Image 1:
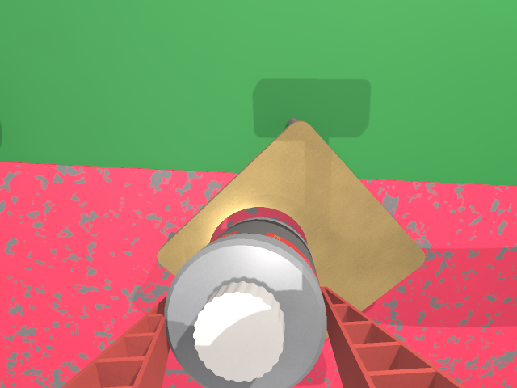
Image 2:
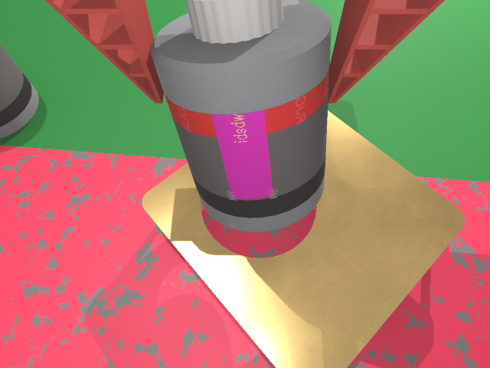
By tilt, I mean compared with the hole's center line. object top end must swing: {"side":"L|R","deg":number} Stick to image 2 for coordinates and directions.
{"side":"R","deg":9}
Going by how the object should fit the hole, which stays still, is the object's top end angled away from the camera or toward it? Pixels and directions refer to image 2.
The top end is angled 16 degrees away from the camera.
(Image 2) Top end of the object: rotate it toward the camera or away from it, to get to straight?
Toward
